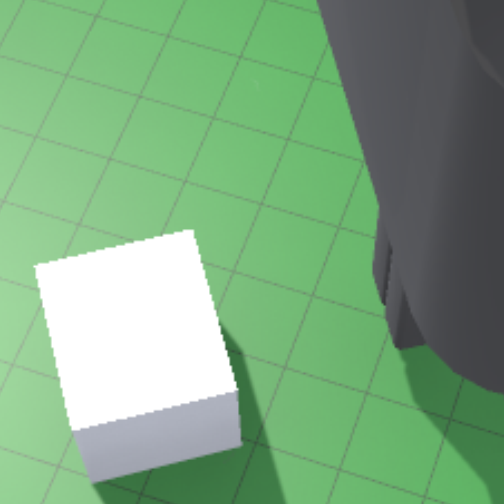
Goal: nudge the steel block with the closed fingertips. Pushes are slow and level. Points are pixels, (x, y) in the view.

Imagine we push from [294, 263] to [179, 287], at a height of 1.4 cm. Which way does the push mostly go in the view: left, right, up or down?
left

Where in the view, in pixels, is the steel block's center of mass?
[140, 358]

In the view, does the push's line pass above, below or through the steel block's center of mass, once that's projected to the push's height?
Above it

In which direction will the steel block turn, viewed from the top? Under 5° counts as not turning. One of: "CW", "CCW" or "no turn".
CCW
